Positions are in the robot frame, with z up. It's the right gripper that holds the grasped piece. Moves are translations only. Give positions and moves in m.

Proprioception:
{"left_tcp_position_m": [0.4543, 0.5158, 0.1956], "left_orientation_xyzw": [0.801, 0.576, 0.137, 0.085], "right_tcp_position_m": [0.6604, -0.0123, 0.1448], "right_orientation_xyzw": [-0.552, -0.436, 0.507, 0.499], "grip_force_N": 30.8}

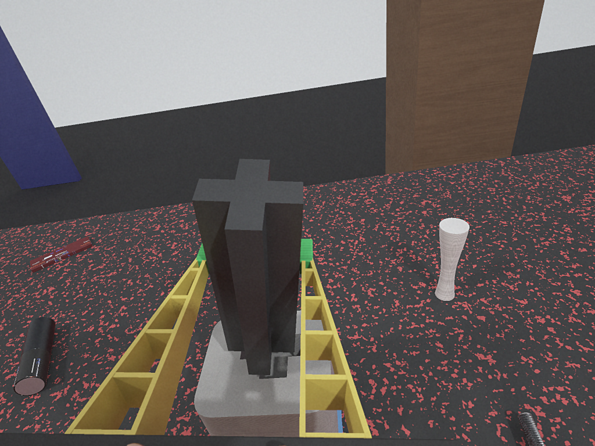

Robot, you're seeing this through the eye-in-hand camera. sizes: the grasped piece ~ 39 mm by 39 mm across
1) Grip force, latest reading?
30.8 N
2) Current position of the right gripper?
[0.6604, -0.0123, 0.1448]
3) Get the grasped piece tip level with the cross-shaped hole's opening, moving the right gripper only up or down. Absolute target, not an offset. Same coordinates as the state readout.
[0.6604, -0.0123, 0.1374]
